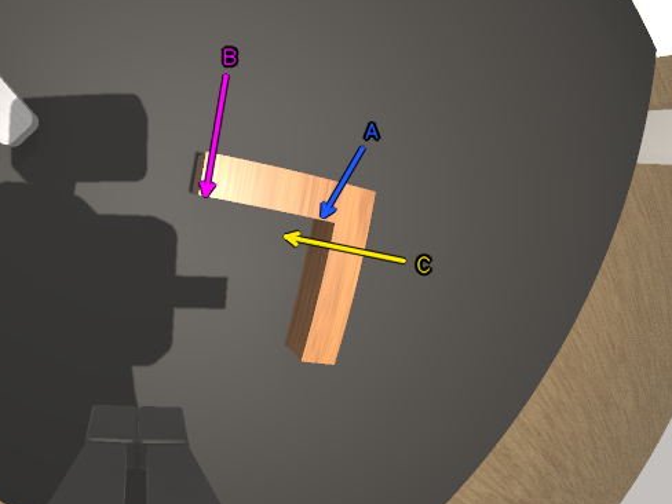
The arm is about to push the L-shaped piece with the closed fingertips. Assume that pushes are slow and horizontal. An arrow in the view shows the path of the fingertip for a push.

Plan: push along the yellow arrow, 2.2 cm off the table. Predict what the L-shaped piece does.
It slides along with almost no turn.
